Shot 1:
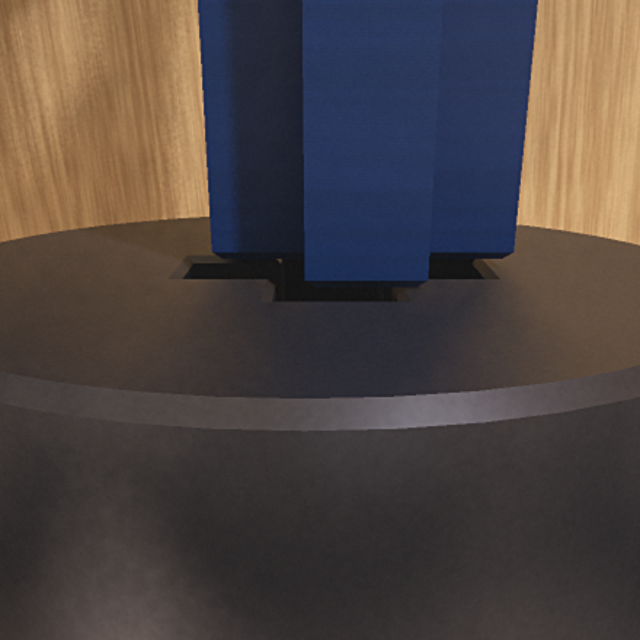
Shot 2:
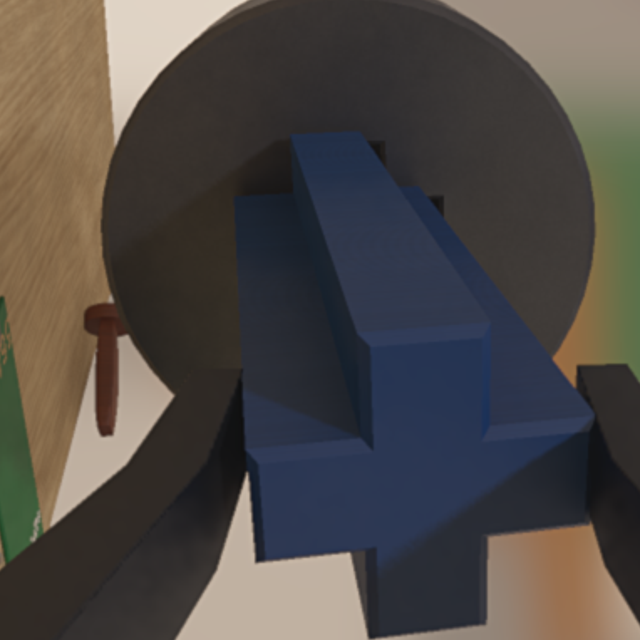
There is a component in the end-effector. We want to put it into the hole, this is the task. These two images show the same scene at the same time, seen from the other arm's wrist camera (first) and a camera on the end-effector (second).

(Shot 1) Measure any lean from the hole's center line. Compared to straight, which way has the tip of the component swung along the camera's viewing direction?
Away from the camera

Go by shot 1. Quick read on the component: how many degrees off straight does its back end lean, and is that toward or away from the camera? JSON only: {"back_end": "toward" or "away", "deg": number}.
{"back_end": "toward", "deg": 5}

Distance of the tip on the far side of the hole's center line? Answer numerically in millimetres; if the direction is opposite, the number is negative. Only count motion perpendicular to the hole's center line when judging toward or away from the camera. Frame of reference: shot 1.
4.4

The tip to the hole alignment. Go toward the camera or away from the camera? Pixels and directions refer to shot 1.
toward

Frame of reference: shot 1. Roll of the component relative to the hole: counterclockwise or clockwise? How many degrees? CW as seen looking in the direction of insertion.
0 deg

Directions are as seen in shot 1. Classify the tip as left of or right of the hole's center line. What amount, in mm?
right, 3.6 mm

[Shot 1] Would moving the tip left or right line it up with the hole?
left
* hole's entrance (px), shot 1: (333, 266)
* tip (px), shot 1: (360, 247)
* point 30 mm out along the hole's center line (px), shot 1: (334, 16)
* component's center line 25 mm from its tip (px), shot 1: (364, 47)
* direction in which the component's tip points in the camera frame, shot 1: [0.00, 0.90, 0.44]
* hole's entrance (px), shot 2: (349, 236)
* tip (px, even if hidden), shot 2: (328, 222)
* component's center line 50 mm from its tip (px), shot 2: (358, 302)
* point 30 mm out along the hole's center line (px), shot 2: (353, 281)
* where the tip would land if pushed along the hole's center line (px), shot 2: (328, 220)
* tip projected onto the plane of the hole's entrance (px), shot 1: (360, 260)
